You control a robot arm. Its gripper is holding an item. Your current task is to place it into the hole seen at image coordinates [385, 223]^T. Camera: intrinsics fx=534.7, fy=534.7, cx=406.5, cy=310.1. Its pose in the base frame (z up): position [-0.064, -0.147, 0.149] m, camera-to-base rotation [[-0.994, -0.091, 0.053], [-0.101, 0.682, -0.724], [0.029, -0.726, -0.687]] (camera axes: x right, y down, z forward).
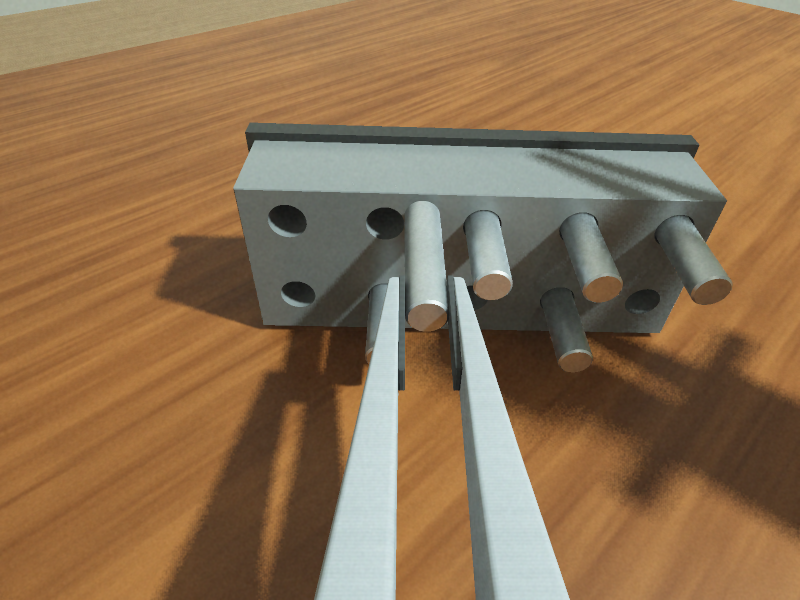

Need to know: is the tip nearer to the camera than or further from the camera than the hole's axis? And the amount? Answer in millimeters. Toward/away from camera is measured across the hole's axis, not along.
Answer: Nearer, 4.6 mm
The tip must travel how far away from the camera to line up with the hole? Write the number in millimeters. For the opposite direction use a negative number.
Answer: +4.6
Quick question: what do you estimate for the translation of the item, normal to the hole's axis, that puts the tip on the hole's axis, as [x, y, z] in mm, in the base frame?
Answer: [11.6, 1.2, -4.8]
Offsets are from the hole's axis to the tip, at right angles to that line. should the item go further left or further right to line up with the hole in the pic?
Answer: further left
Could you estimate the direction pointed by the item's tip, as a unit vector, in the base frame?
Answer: [0.11, -0.99, 0.00]
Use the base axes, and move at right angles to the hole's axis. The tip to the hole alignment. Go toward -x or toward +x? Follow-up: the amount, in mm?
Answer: +x, 11.6 mm
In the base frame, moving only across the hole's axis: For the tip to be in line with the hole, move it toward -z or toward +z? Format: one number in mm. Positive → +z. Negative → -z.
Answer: -4.8
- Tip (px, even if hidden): (422, 215)
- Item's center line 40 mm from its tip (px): (426, 301)
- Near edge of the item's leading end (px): (422, 201)
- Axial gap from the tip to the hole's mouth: 1.7 mm
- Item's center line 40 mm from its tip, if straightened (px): (425, 301)
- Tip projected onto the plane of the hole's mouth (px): (421, 212)
